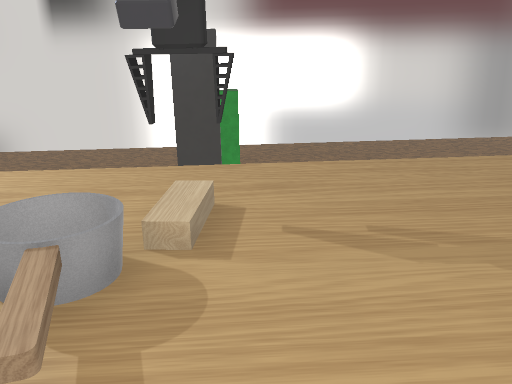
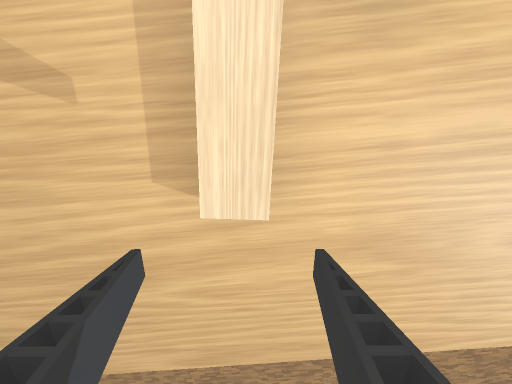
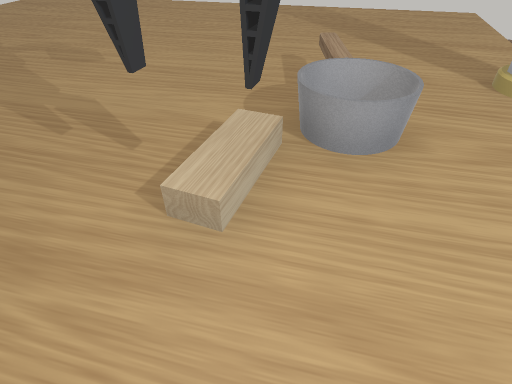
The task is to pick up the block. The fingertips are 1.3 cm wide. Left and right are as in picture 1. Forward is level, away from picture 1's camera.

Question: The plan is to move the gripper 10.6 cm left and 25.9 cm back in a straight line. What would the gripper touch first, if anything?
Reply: Nothing
